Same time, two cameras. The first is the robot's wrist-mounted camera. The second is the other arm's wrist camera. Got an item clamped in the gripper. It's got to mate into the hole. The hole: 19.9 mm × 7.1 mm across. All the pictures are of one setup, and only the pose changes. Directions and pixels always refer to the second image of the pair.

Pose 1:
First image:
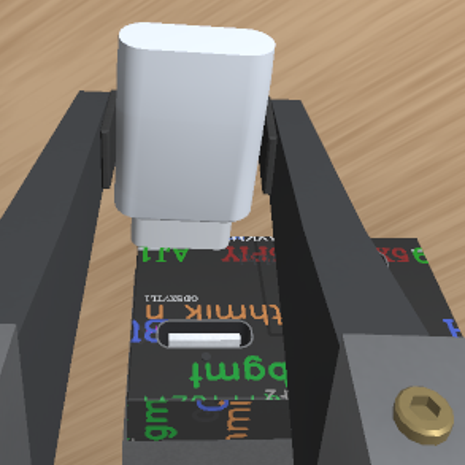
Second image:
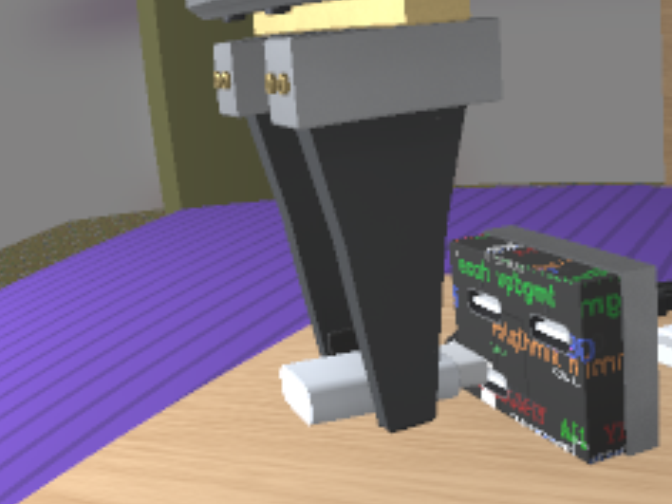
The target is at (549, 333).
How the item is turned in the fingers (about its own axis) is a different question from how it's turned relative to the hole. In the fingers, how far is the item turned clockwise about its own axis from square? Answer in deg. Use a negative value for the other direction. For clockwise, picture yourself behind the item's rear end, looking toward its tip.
-2
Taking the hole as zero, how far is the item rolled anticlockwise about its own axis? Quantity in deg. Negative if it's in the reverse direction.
0
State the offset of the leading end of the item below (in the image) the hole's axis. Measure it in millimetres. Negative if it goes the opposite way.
2.2
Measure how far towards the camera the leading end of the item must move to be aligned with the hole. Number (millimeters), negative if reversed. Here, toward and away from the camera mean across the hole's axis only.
-5.7
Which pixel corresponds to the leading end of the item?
(471, 362)
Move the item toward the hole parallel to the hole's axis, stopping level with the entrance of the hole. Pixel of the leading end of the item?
(562, 339)

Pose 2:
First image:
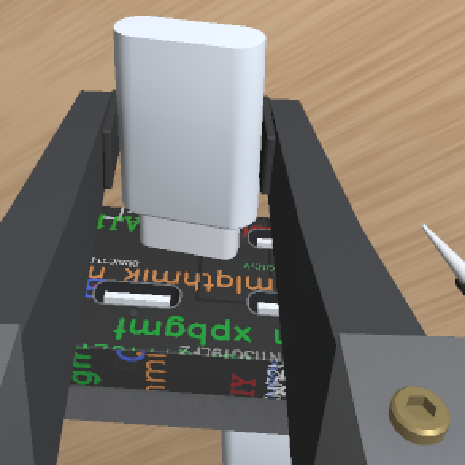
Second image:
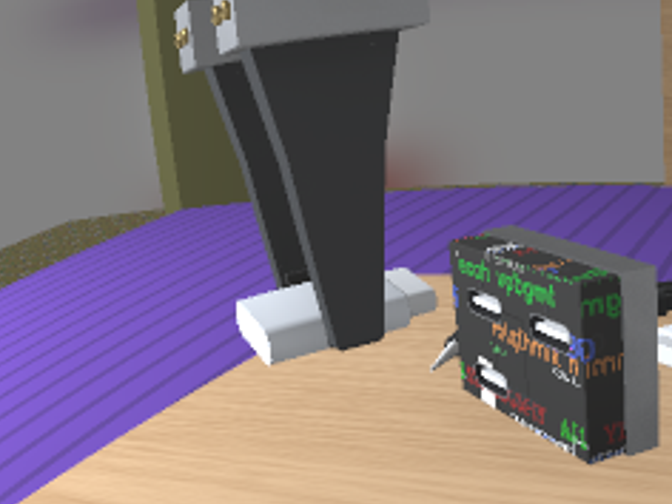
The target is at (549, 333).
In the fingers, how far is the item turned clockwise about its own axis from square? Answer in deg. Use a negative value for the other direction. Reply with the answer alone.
14
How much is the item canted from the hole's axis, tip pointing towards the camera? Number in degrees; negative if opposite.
-2
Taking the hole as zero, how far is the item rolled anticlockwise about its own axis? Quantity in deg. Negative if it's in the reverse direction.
-11
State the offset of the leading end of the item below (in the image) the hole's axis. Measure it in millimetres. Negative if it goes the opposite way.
-19.1
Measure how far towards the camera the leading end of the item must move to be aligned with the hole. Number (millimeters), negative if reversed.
6.7
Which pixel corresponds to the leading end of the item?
(419, 288)
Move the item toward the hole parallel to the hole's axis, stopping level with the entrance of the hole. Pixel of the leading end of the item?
(521, 265)
